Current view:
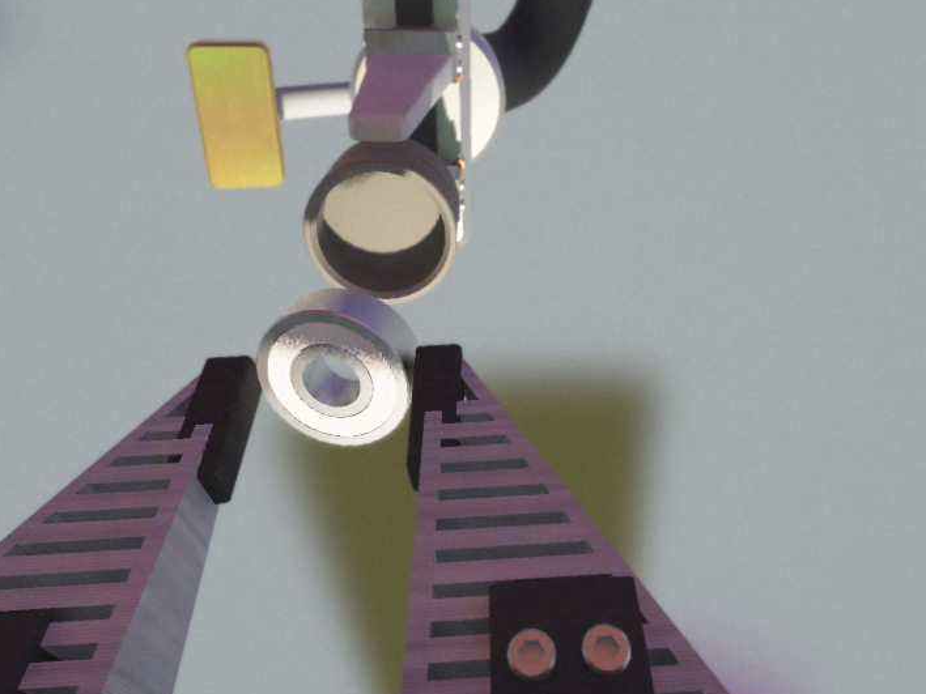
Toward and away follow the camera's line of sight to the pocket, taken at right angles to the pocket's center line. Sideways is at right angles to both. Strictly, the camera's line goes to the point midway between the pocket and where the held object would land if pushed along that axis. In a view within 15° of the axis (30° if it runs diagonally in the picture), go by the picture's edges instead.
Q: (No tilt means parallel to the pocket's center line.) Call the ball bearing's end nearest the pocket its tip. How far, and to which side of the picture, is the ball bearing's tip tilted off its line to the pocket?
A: 10° to the right

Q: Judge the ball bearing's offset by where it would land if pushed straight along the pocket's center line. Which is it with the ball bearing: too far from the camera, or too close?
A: Too far from the camera, 12 mm.

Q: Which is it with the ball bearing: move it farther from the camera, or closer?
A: Move it closer to the camera, 12 mm.

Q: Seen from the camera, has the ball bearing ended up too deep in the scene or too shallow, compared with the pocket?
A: Too deep
